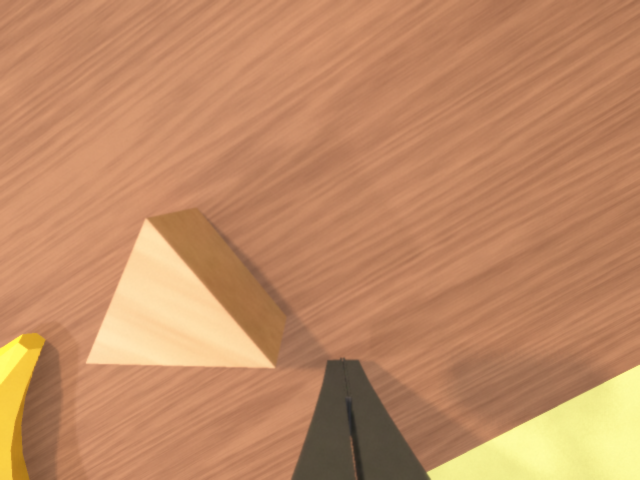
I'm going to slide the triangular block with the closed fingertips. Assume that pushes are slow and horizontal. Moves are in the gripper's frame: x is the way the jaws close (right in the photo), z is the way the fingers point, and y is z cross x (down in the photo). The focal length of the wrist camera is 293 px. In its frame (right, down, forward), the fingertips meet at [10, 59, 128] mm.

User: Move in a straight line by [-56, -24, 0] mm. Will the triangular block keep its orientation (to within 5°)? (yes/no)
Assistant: yes

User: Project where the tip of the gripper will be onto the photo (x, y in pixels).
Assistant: [209, 325]

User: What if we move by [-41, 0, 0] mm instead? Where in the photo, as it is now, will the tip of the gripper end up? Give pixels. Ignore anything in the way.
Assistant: [248, 375]
